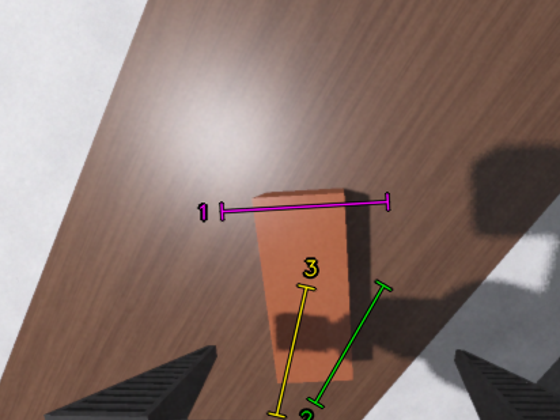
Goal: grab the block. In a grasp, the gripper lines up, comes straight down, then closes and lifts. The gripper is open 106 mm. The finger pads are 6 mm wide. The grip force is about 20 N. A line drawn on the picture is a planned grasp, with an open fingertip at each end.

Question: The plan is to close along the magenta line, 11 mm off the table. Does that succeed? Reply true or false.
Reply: true
